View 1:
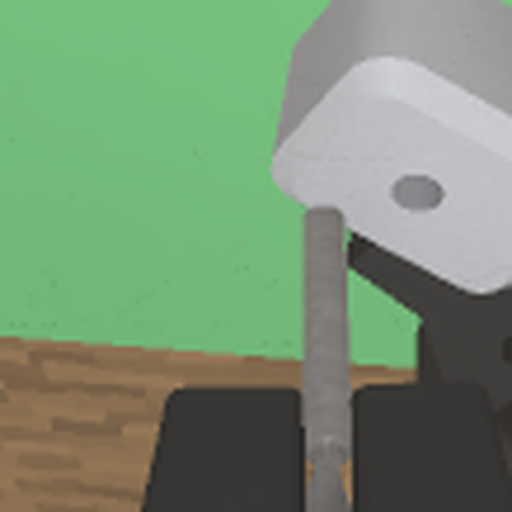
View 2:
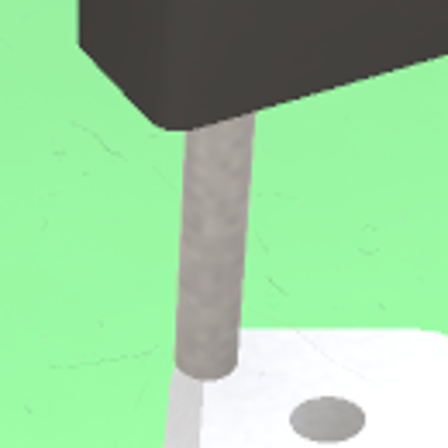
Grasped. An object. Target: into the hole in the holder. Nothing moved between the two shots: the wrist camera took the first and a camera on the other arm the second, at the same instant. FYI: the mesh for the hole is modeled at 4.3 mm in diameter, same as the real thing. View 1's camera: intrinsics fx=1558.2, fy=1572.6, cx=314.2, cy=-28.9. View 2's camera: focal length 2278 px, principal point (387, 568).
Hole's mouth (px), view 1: (417, 193)
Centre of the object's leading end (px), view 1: (323, 217)
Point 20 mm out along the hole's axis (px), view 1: (402, 394)
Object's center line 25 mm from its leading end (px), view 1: (328, 473)
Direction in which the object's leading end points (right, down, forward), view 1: [-0.01, -0.59, 0.81]
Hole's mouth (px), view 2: (327, 419)
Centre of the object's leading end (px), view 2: (205, 364)
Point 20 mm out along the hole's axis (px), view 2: (327, 99)
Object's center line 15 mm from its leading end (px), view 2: (218, 147)
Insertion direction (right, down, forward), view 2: [-0.02, 0.76, 0.66]
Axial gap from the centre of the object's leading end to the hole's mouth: 0 mm
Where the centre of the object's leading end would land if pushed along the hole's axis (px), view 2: (205, 368)
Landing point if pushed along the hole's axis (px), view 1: (324, 214)
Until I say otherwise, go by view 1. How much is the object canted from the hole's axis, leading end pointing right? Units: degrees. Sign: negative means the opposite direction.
-7
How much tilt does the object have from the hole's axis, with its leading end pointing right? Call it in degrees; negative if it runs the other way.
-7
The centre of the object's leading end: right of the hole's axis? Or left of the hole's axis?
Left
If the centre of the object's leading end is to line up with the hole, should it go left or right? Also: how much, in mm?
Right, 8 mm
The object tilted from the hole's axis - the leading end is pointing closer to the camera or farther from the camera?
Farther
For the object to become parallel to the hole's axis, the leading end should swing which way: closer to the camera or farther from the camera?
Closer
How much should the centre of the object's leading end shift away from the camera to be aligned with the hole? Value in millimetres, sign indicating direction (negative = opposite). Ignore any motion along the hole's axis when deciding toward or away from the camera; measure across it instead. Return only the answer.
-4
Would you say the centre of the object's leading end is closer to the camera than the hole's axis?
No
